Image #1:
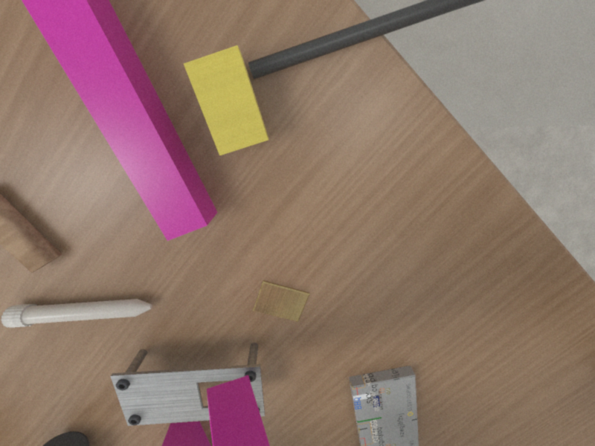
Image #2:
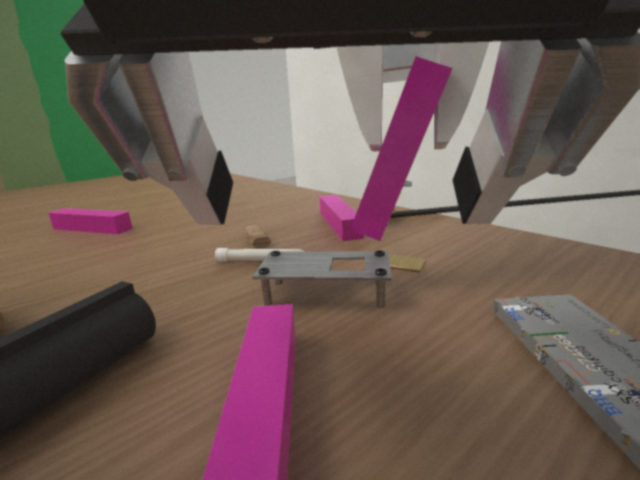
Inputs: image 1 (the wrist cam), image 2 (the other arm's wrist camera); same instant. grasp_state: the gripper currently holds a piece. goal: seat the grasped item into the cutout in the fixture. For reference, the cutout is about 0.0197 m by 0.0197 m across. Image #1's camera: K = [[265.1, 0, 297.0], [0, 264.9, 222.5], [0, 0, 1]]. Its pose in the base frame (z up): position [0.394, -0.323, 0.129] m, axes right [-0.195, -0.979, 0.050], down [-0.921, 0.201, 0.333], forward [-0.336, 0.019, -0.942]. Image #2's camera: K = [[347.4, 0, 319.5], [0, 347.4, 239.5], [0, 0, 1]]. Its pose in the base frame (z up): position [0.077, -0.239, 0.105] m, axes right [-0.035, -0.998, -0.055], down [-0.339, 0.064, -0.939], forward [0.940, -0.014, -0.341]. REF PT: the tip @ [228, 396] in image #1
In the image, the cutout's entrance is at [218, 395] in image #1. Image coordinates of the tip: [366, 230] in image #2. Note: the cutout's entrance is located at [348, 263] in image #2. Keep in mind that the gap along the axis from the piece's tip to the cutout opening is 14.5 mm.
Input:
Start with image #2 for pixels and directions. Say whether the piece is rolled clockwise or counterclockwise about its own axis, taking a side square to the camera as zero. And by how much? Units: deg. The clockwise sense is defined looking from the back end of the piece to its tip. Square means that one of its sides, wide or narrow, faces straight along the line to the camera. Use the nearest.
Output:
counterclockwise, 2.5°
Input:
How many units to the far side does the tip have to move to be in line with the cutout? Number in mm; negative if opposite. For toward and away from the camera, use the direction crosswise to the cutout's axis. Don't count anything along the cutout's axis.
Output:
-16
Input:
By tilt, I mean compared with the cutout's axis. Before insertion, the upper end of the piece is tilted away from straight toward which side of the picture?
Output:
Right
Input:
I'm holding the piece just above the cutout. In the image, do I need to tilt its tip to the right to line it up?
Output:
Yes
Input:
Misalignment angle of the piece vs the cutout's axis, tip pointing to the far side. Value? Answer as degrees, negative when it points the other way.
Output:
1.1
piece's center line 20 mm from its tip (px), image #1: [237, 438]
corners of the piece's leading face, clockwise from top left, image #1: [206, 388], [248, 375], [249, 404], [209, 419]
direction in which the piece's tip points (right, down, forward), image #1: [-0.40, -0.30, 0.86]
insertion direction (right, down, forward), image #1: [-0.05, -0.33, 0.94]
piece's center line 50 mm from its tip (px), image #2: [397, 152]
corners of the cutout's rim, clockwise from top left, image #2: [333, 256], [365, 256], [364, 270], [329, 270]
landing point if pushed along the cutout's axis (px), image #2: [366, 252]
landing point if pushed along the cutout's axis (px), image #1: [234, 370]
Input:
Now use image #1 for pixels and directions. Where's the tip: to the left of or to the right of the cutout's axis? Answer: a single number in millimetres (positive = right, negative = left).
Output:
6
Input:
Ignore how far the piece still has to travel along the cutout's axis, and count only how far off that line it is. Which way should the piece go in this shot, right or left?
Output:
It should go left.
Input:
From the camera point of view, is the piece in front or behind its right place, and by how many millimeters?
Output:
In front, 19 mm
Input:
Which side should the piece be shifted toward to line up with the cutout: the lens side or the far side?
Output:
the far side
